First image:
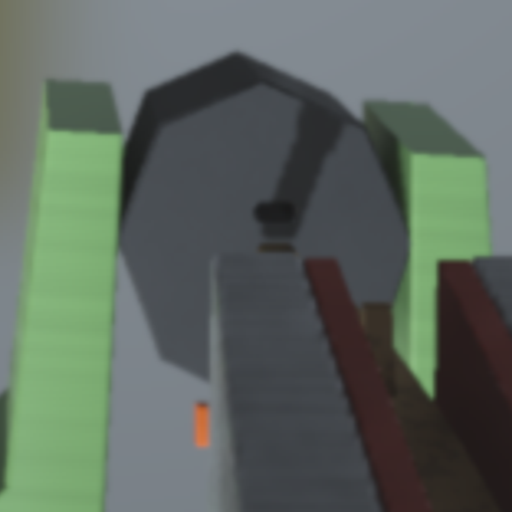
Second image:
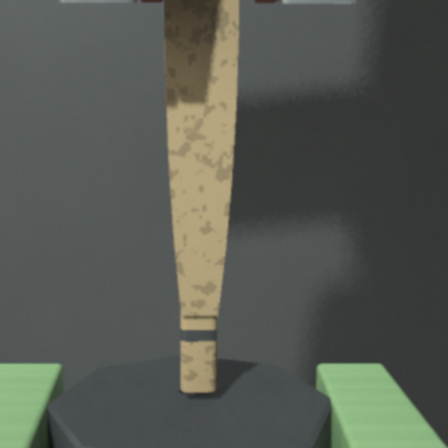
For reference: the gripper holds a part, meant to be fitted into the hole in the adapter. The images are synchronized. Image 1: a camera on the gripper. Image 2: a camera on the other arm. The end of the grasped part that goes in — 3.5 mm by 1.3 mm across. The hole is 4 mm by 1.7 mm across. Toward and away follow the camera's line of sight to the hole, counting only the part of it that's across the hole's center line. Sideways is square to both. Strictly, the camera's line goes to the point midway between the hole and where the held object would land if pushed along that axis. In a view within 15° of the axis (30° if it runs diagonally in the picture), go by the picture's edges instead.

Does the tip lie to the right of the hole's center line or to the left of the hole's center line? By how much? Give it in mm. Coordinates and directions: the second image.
0.1 mm left

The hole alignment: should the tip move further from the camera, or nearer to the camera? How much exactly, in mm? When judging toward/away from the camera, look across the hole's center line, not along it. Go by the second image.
2.9 mm further

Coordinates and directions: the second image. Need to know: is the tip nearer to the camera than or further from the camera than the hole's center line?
Nearer

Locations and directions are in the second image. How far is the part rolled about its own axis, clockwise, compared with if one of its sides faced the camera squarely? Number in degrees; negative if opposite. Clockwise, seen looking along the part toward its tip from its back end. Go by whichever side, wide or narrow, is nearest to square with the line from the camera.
-3

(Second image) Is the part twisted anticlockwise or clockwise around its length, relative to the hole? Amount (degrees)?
0°
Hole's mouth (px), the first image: [275, 212]
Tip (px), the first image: [276, 250]
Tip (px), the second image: [198, 389]
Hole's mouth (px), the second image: [199, 390]
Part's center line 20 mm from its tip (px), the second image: [199, 185]
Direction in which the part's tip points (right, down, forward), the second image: [0.00, 0.99, 0.15]
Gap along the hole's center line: 1.2 mm
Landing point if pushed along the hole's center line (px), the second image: [198, 401]
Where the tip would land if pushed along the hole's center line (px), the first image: [273, 246]

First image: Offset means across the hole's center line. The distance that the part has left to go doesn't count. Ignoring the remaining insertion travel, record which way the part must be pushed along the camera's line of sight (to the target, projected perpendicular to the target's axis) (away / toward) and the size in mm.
Toward, 2.3 mm

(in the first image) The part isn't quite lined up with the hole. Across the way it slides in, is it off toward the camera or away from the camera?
away
